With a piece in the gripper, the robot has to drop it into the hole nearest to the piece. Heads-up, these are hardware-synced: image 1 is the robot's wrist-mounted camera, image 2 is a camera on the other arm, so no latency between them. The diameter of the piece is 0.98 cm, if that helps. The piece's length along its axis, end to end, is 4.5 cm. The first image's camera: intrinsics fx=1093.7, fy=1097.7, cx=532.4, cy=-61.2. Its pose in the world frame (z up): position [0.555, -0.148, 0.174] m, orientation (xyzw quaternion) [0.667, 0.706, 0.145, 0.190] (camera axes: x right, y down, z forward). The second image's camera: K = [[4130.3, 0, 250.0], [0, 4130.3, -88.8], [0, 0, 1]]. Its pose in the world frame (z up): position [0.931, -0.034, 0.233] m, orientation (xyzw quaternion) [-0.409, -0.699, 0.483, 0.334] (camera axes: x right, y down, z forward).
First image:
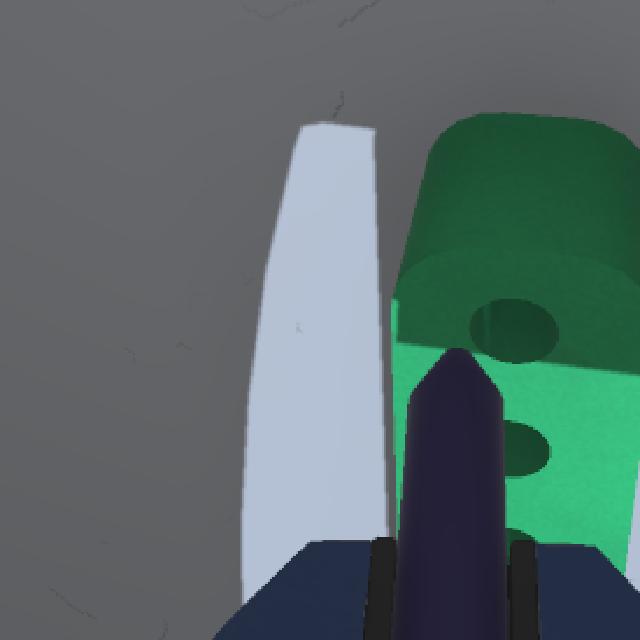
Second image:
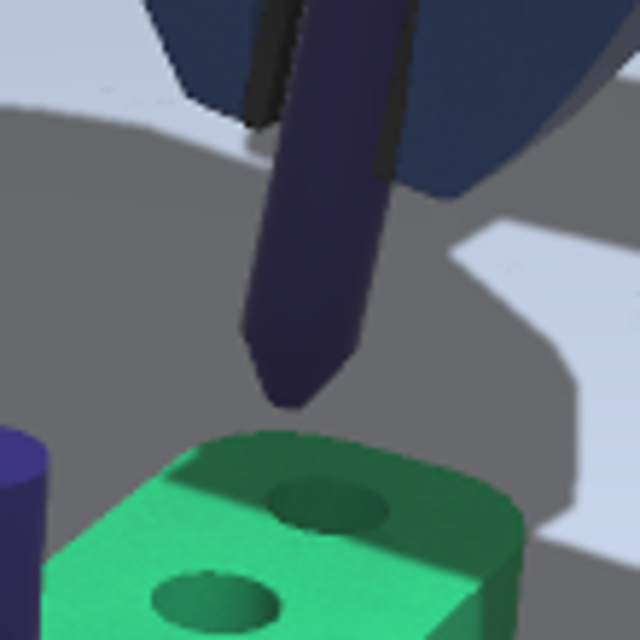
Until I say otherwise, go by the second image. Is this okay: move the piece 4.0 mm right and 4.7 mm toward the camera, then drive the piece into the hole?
Not yet. Tilt the piece's tail end 6° left, pivoting on its leading end. Then make that move, and slide it straight in.
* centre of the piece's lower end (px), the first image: x=457, y=359
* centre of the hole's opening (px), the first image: x=513, y=331
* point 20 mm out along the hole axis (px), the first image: x=495, y=491
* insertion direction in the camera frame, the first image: [0.07, -0.46, 0.89]
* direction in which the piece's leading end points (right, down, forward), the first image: [-0.04, -0.45, 0.89]
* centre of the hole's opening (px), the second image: x=326, y=506
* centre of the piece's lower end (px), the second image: x=285, y=399
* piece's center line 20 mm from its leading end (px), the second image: x=332, y=178
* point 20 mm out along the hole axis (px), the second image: x=346, y=278
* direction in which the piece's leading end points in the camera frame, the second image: [-0.18, 0.92, 0.34]
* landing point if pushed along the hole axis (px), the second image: x=279, y=476
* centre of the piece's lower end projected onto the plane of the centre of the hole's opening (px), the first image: x=465, y=310
